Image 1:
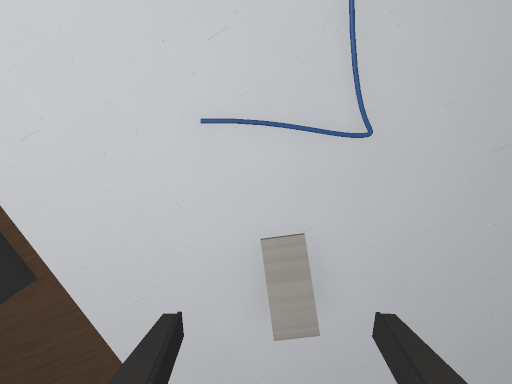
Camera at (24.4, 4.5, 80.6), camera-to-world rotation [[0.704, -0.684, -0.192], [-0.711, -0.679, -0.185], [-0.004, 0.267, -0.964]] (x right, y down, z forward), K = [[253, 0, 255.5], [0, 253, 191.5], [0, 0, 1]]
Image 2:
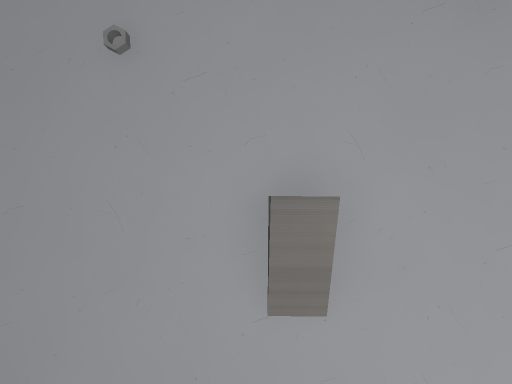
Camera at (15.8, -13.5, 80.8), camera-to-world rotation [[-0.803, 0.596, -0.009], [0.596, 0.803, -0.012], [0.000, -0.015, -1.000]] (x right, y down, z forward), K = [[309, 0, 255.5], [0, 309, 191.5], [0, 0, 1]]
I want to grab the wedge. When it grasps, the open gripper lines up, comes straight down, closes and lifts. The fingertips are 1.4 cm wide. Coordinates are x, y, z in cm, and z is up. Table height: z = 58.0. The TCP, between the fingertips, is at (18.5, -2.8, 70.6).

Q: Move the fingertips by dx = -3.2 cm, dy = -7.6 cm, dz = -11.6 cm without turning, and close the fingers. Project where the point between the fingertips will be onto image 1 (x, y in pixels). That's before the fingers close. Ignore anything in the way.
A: (298, 296)

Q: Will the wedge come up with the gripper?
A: Yes.

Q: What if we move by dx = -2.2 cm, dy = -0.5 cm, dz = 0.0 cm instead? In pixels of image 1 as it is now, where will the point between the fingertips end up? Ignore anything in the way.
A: (253, 356)

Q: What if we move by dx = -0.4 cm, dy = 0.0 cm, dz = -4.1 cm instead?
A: (268, 278)
